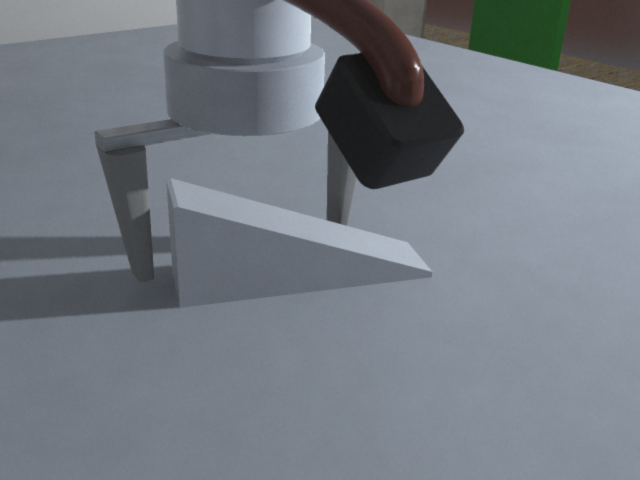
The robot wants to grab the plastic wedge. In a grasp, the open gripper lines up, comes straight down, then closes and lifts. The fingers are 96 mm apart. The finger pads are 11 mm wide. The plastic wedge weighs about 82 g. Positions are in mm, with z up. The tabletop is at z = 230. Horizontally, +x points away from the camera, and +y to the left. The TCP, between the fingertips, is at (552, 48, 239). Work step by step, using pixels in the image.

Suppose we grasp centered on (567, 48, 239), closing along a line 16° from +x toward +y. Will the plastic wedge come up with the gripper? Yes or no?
Open fingertips: (233, 194) and (272, 283)
Their height above the table: 9 mm
Way in: clear.
The fingers overlap it by 26 mm from their tips.
Width at the pads: 30 mm
Once gripped, the pads press on it head-on.
Weight: about 82 g
Center of mass: (267, 248), 2 mm horizontally from the middle of where it's gripped
The pads can hold that.
Answer: Yes
